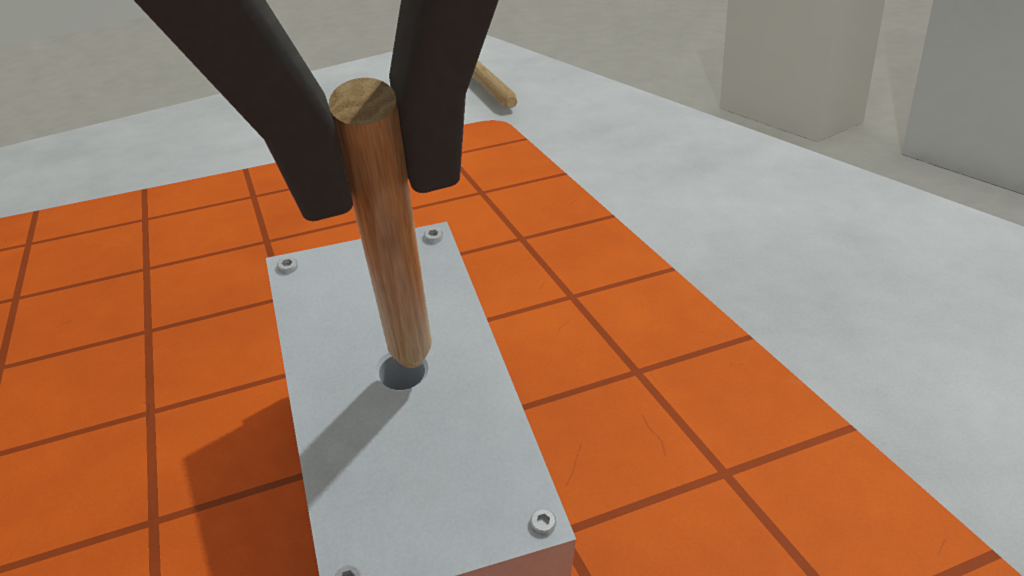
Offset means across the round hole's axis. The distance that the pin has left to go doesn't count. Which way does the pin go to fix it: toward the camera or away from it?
Away from the camera, 0.6 mm.

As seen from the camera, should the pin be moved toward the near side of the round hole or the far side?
far

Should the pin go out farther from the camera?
Yes

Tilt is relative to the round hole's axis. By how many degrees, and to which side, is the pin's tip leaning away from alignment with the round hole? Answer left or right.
2 degrees, right

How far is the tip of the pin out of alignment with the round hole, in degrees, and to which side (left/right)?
2 degrees, right

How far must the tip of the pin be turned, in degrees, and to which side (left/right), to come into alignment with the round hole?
2 degrees, left

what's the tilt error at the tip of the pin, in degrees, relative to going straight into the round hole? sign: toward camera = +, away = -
-11°

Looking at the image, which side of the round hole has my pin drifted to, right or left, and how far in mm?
Right, 2.9 mm

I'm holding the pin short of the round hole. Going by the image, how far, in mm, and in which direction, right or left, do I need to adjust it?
2.9 mm, left

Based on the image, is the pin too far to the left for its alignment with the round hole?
No
